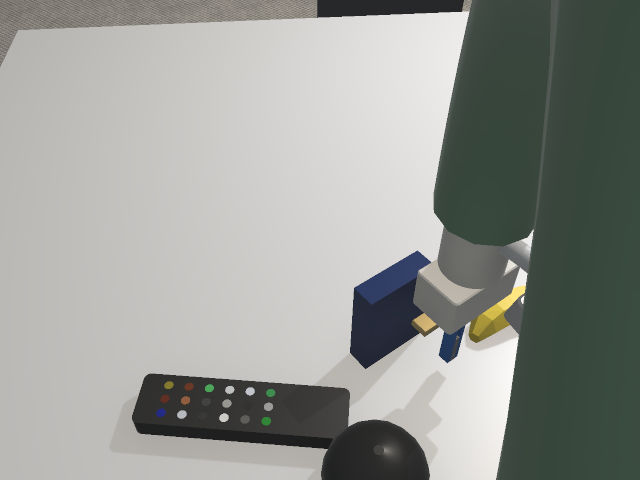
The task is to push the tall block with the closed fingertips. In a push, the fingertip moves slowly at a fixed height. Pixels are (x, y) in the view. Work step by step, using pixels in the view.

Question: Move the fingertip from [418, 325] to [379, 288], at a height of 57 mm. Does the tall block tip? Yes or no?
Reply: Center of mass: [390, 311]
The push is 57 mm up, and the edge of the base is 10 mm past the center of mass.
Tipping takes table friction over about 0.2, and most tables have more.
Answer: Yes
